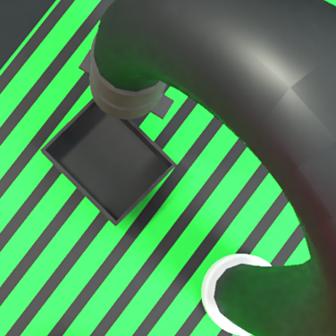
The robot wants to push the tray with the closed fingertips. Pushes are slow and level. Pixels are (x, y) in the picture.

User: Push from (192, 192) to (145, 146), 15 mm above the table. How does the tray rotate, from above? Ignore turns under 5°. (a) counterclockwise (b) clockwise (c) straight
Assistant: a
